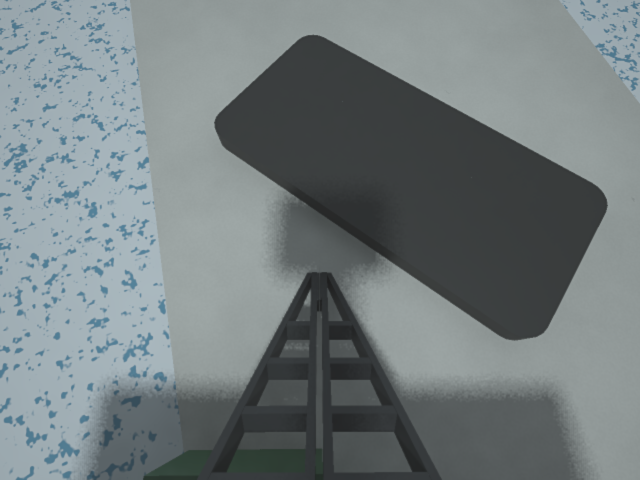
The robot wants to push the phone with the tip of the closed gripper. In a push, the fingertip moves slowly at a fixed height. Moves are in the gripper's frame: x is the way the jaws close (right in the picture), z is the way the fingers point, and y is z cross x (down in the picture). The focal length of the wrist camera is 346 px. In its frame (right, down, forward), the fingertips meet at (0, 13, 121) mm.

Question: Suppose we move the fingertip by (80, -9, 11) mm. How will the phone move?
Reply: It slides, and turns counterclockwise by about 25° (seen from above).
